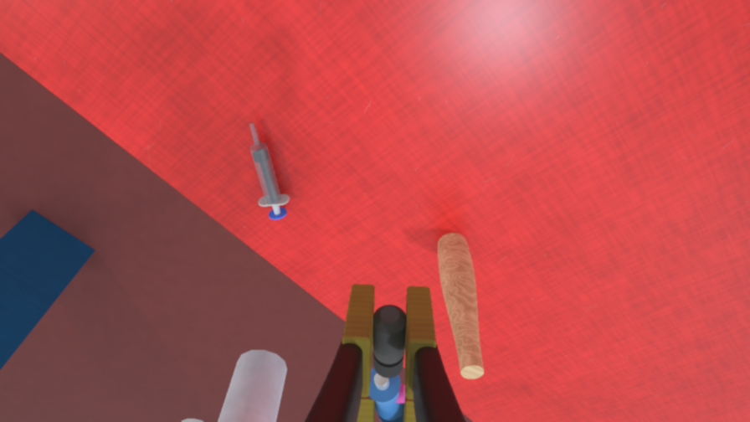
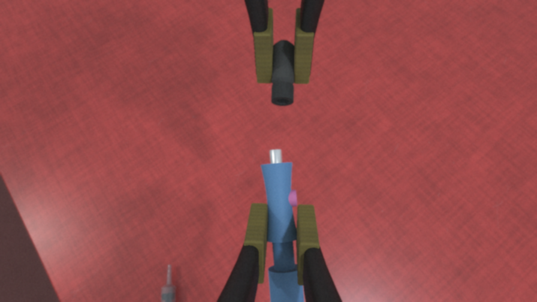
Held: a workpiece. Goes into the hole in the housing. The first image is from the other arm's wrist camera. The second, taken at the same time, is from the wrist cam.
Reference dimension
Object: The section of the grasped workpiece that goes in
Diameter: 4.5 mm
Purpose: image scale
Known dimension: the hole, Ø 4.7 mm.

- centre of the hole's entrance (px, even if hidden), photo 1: x=388, y=363
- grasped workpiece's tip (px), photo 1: x=380, y=378
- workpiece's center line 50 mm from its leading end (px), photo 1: x=394, y=413
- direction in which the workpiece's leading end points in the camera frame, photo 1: [-0.12, -0.58, -0.81]
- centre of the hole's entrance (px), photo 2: x=282, y=101
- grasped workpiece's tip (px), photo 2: x=275, y=150
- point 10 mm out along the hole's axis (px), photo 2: x=281, y=127
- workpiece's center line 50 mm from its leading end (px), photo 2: x=286, y=288
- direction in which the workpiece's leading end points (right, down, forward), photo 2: [-0.08, -0.99, 0.08]
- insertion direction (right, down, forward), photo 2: [0.03, -0.97, 0.26]
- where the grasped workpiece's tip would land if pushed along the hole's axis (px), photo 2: x=276, y=105
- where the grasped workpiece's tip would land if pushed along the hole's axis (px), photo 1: x=381, y=350
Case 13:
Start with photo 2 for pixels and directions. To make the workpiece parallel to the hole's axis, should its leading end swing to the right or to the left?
right
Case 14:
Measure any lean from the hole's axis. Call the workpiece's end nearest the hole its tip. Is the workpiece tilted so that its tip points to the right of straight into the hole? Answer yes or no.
no
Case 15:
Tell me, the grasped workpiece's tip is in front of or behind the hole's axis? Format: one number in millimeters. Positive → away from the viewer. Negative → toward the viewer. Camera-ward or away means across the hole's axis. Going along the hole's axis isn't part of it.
4
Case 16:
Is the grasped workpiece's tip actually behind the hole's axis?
yes
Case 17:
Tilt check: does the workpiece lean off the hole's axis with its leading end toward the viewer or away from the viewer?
toward
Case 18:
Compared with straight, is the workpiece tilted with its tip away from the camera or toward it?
It's tilted with its tip toward the camera.
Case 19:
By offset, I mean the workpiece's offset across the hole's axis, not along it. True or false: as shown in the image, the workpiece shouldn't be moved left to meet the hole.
True
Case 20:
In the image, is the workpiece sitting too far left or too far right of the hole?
Left
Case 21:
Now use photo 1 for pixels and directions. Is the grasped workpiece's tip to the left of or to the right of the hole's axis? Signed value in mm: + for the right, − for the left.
-2
